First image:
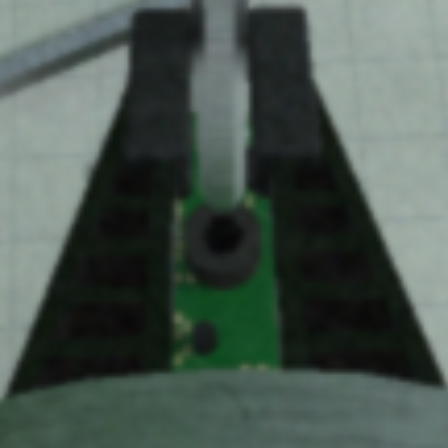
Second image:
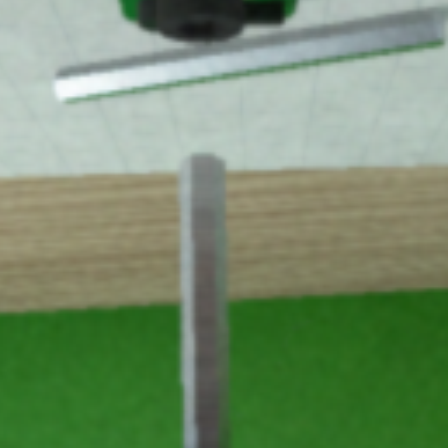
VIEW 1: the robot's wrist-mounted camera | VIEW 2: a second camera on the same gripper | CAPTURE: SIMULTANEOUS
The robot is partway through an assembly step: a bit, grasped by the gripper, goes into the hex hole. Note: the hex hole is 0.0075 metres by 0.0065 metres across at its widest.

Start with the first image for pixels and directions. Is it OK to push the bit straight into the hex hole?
Yes. It's lined up and straight, so slide it straight in.
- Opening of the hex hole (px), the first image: [222, 234]
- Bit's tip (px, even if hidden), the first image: [222, 191]
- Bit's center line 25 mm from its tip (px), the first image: [221, 124]
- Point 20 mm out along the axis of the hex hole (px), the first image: [221, 189]
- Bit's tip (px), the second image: [202, 158]
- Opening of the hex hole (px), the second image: [200, 29]
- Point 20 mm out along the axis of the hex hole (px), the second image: [203, 167]
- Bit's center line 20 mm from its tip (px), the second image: [204, 296]
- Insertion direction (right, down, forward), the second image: [-0.02, -1.00, -0.02]
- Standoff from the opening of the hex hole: 19 mm
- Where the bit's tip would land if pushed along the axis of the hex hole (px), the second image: [199, 29]
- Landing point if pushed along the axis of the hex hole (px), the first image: [223, 234]
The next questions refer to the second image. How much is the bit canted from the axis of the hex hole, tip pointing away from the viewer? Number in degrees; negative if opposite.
0
